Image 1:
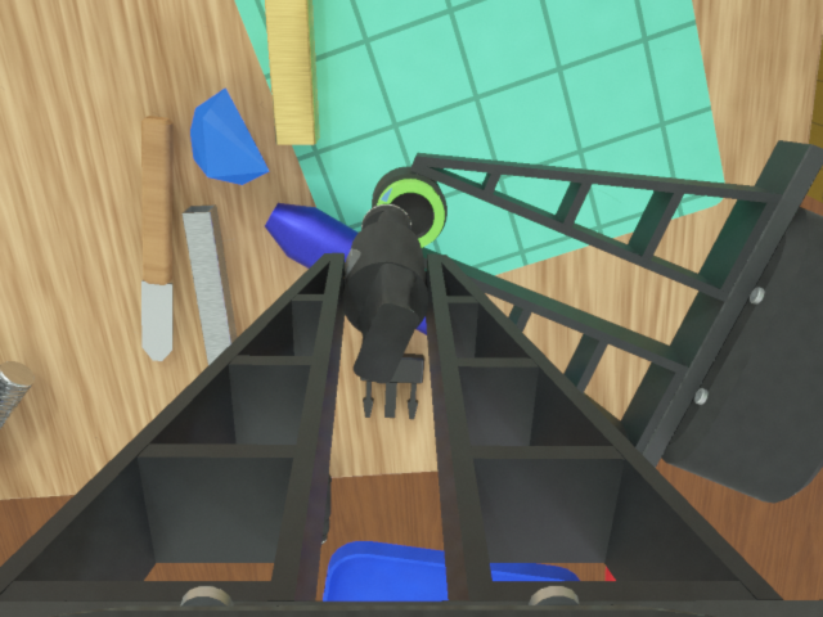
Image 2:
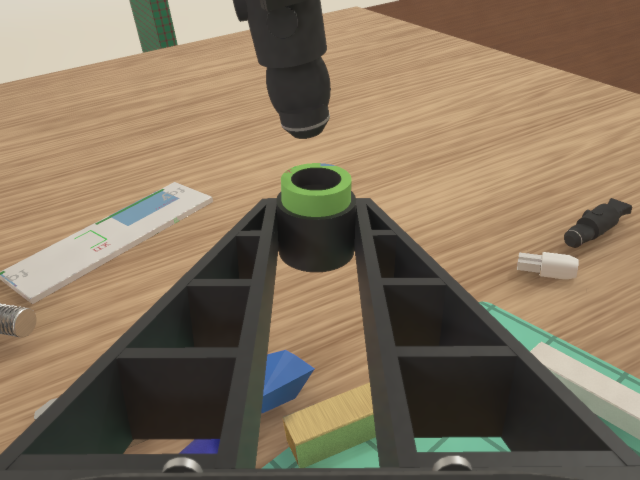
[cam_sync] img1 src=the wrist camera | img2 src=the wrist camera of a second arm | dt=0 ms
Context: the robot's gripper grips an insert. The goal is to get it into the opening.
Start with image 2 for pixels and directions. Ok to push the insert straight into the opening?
No. Swing the insert's back end 10° right and 3° farther from the camera, pivoting on its tip. Shift the insert 2.2 mm right and 6.6 mm closer to the camera. Then guide it straight in.
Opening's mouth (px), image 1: [410, 216]
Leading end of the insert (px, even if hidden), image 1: [386, 223]
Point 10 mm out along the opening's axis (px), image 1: [411, 223]
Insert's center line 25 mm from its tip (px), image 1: [386, 260]
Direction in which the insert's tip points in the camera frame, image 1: [-0.03, -0.46, 0.89]
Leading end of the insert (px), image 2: [307, 131]
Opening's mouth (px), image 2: [316, 178]
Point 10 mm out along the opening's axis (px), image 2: [316, 145]
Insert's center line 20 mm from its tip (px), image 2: [293, 61]
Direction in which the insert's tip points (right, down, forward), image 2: [0.17, 0.80, 0.58]
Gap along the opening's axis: 11.2 mm
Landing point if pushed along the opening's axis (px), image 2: [308, 168]
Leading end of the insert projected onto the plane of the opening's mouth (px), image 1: [386, 215]

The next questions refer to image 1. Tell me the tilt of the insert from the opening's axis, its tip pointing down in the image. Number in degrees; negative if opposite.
-10
